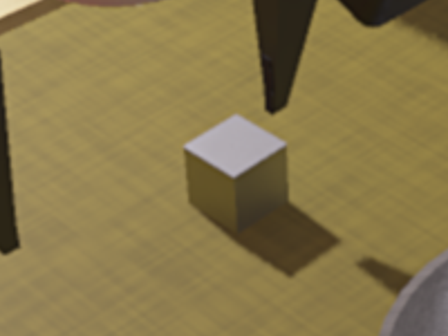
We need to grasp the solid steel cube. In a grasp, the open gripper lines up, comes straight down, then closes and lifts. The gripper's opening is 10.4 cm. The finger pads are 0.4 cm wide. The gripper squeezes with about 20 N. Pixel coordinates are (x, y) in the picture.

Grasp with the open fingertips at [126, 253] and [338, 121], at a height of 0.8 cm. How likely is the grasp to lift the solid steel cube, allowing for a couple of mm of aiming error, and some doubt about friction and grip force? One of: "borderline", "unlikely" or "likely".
likely
